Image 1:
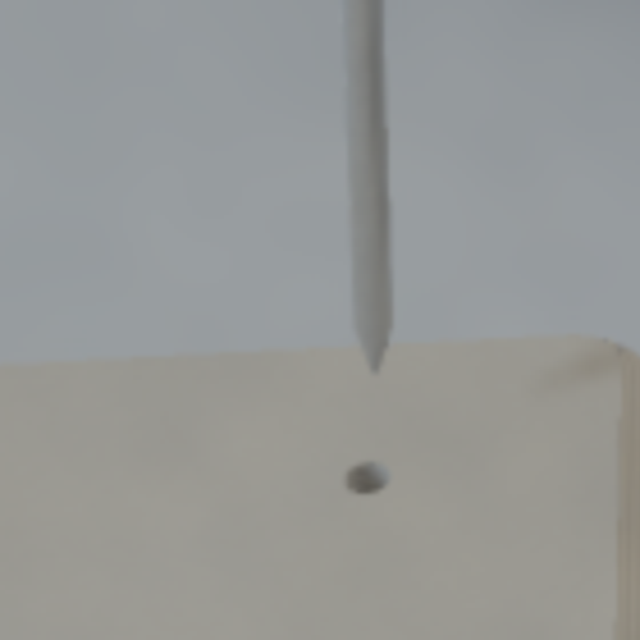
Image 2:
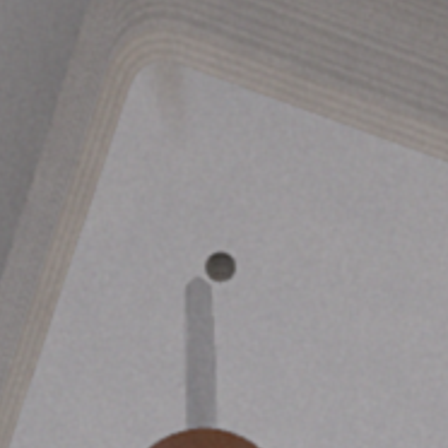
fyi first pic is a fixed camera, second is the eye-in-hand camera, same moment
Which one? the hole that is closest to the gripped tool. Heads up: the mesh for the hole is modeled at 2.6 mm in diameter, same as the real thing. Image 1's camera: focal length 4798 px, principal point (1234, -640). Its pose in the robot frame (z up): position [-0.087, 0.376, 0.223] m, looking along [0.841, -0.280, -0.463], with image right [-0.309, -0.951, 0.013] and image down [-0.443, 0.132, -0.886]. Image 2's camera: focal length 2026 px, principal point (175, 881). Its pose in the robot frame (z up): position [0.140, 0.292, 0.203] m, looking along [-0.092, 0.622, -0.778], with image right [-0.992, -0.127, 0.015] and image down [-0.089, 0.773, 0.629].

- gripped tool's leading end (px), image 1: (375, 372)
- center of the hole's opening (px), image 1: (367, 478)
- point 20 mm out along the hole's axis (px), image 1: (341, 189)
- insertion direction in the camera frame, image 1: [-0.01, 0.89, 0.46]
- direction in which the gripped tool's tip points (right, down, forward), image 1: [-0.05, 0.90, 0.43]
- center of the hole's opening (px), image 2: (220, 267)
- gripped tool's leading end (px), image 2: (197, 277)
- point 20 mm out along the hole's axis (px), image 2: (229, 373)
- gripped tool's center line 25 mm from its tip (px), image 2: (201, 404)
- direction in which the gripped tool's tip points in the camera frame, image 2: [0.00, -0.59, 0.81]
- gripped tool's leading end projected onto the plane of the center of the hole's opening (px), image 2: (196, 250)
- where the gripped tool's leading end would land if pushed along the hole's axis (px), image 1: (381, 449)
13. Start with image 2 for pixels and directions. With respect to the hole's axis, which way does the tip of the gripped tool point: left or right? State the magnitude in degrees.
right, 0.7 degrees
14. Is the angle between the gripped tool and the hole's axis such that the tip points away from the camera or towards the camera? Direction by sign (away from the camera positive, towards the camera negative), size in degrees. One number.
2.8
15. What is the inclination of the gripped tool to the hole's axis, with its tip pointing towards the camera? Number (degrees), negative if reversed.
-2.8
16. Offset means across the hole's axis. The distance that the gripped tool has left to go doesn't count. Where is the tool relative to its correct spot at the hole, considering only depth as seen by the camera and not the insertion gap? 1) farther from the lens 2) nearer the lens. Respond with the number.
2
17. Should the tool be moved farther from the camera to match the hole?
Yes
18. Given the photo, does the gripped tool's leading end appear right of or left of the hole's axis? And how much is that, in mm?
left, 1.9 mm
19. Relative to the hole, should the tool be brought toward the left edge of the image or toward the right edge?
It should be brought toward the right edge.
